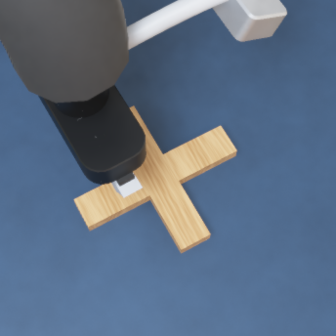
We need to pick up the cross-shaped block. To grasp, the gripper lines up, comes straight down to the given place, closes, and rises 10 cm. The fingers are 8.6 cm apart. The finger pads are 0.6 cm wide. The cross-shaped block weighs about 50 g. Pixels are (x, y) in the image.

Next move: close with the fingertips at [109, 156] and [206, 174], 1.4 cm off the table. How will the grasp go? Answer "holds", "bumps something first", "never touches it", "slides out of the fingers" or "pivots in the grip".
never touches it
